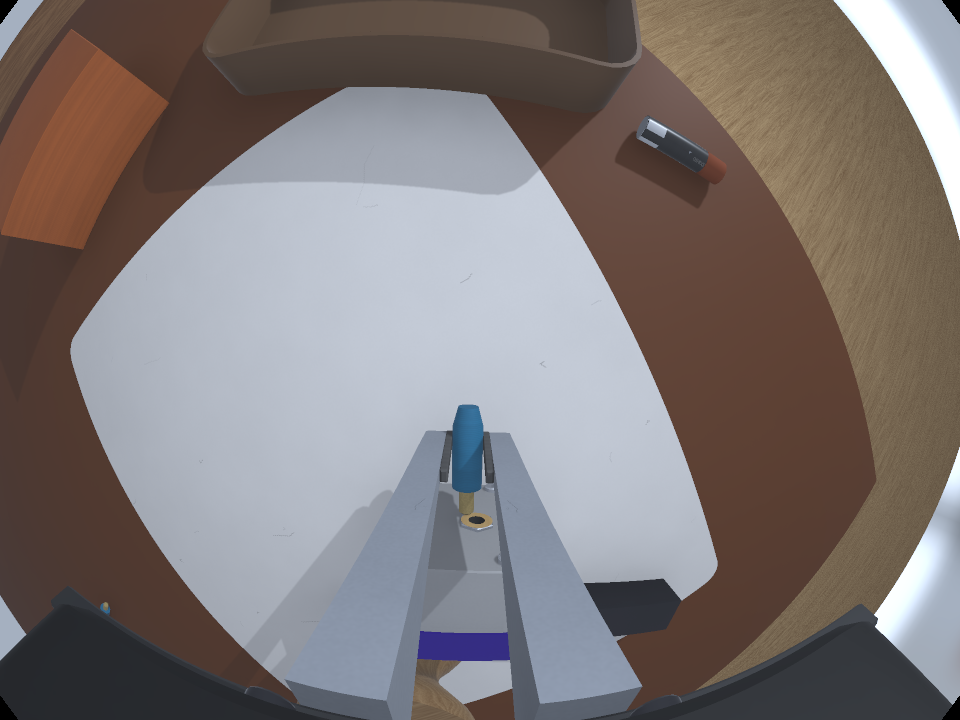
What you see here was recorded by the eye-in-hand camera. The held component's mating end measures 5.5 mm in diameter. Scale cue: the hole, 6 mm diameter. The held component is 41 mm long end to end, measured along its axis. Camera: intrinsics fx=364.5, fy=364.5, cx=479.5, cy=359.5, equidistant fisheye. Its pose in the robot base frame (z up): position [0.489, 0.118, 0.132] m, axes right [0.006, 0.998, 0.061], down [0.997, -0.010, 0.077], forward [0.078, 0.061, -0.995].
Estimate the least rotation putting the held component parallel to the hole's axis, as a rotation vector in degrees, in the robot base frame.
[0, -1, -2]

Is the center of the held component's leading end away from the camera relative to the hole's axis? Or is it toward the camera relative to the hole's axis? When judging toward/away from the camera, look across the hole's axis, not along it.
Away

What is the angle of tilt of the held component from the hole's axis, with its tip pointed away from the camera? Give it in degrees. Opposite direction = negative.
2

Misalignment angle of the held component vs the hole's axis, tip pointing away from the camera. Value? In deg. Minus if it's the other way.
2

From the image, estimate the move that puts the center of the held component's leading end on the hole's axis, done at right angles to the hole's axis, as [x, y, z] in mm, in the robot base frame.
[0.3, 3.6, 5.4]

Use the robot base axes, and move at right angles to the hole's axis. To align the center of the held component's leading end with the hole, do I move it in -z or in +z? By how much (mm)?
+z, 5.4 mm

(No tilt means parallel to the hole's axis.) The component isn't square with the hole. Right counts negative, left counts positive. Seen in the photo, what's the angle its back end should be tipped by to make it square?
-2°

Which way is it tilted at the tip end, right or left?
right

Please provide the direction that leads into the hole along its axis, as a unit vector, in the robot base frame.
[1.00, -0.07, 0.00]
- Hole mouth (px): (476, 520)
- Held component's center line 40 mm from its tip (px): (468, 409)
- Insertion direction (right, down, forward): [-0.07, 1.00, 0.07]
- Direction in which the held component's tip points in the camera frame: [-0.03, 0.99, 0.10]

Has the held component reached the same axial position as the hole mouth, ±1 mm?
Yes
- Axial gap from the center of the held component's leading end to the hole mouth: 0.2 mm
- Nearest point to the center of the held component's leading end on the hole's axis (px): (476, 519)
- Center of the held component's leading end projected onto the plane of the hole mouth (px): (466, 512)
